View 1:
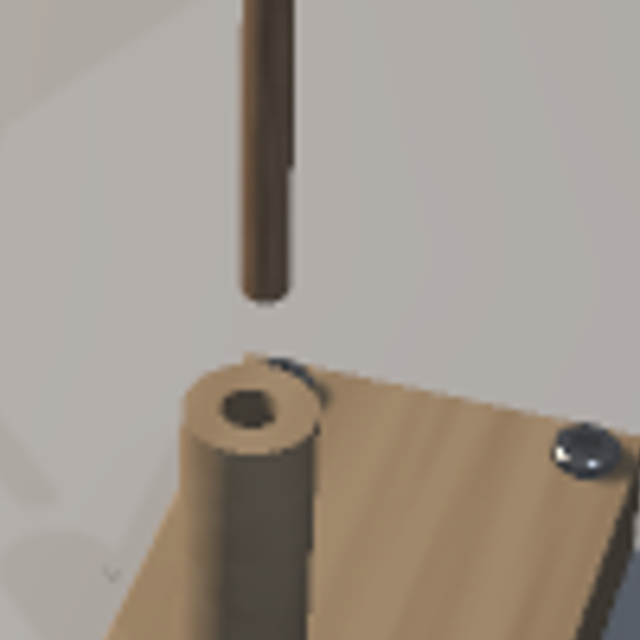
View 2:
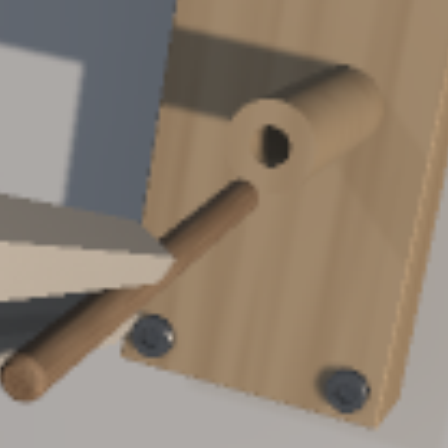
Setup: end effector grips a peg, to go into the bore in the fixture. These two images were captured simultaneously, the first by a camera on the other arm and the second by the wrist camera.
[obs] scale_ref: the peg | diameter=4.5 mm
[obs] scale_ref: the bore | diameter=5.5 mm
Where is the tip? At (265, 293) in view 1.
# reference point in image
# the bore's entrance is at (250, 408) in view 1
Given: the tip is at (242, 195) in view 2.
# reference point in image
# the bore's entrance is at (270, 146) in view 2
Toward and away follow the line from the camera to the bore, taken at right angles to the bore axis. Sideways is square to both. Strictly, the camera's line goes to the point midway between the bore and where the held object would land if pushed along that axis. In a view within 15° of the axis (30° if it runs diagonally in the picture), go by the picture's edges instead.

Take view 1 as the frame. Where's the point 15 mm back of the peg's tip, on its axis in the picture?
(267, 151)
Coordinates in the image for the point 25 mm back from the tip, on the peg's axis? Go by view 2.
(175, 251)
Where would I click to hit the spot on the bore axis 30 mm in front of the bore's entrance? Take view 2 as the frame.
(187, 192)
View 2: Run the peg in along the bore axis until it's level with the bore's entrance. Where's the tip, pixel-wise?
(266, 181)
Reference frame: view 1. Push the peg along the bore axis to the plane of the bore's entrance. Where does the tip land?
(262, 376)
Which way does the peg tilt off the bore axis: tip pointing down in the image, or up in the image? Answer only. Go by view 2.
Up
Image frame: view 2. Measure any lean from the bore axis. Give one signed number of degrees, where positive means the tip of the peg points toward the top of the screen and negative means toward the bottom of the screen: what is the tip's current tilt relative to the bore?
3.2
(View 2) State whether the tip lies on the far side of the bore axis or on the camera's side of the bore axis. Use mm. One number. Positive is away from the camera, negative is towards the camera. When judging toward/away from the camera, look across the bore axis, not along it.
+3
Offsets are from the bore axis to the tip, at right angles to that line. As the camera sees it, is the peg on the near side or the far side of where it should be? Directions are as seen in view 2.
the far side
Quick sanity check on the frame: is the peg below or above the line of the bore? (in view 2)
Below
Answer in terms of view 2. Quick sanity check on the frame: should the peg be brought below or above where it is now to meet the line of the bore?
Above
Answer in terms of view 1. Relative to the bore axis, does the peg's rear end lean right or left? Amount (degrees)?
Left, 1.3 degrees
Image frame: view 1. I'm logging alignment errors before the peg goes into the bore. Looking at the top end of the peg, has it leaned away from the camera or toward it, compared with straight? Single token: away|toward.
away
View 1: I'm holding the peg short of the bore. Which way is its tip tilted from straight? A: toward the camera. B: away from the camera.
A
